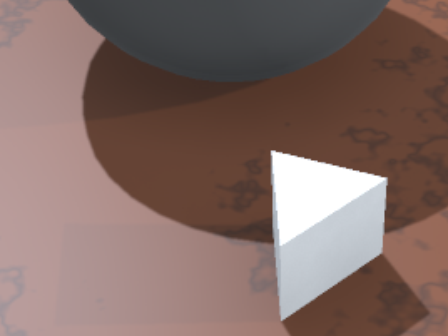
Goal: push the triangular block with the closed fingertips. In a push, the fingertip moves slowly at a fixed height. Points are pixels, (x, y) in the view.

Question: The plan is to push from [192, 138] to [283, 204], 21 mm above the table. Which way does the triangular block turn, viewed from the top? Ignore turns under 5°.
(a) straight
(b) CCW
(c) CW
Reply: c
